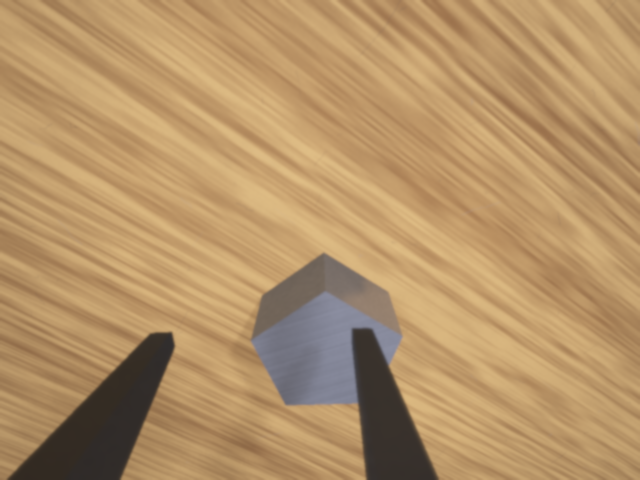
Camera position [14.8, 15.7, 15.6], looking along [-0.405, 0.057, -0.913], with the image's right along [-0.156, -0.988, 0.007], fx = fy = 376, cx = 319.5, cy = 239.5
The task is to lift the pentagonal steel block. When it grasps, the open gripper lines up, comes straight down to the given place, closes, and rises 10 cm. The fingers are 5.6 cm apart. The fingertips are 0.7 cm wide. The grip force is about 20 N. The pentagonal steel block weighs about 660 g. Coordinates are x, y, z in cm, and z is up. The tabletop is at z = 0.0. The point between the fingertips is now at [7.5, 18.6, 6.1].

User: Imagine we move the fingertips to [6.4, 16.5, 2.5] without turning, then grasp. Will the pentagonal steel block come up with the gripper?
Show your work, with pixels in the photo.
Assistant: Open fingertips: [264, 296] and [400, 294]
Their height above the table: 2.5 cm
Way in: clear.
The fingers overlap it by 0.9 cm from their tips.
They meet a corner or a slope.
That's too steep for friction to hold.
Answer: No
